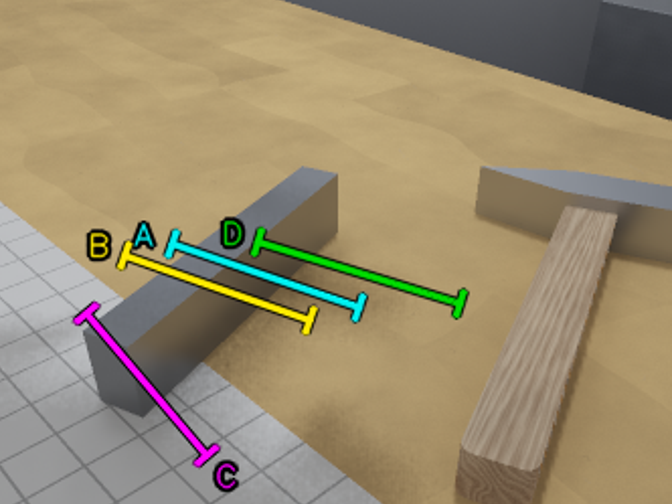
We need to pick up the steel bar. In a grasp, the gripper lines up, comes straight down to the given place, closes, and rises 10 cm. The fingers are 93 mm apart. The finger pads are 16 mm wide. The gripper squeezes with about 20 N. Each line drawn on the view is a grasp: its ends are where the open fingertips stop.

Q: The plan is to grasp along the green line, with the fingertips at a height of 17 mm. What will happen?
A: A finger hits the steel bar on the way in.
